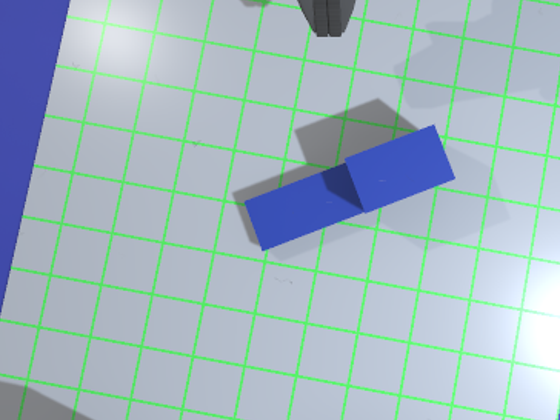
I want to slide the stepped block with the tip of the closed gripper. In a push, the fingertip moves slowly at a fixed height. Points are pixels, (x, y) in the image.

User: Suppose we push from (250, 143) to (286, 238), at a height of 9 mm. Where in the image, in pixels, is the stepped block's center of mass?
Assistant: (371, 180)

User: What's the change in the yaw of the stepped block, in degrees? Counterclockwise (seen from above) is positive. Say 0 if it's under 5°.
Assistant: 25
